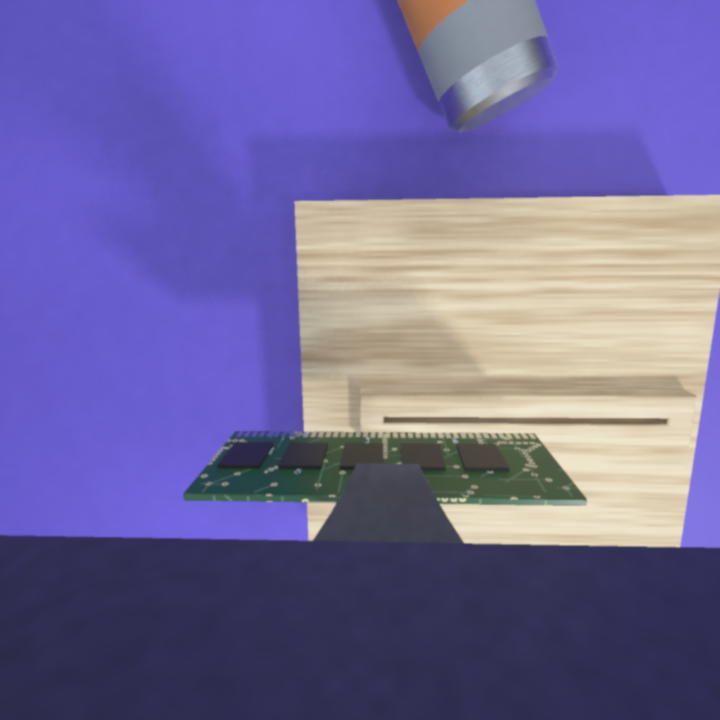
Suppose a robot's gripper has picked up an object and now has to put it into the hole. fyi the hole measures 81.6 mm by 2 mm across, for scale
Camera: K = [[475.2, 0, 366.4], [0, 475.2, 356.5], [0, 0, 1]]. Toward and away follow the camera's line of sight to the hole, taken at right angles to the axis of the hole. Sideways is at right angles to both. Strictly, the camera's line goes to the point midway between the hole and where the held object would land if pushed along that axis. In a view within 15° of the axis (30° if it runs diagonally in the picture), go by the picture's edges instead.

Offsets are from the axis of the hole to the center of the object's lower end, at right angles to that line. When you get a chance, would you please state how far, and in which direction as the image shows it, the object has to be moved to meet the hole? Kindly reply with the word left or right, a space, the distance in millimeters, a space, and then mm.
right 38 mm
